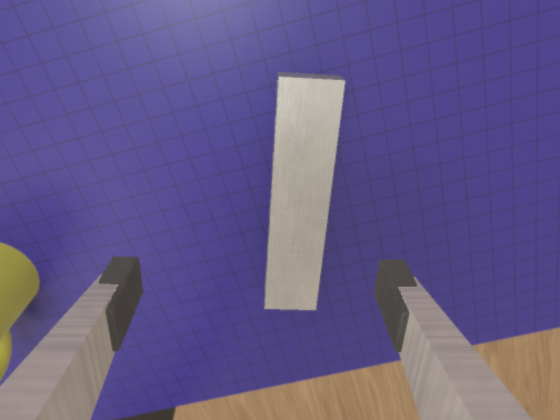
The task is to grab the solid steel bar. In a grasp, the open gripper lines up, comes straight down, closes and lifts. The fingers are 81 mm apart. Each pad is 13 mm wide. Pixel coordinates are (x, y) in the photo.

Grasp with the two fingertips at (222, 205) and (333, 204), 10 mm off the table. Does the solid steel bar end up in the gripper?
Yes
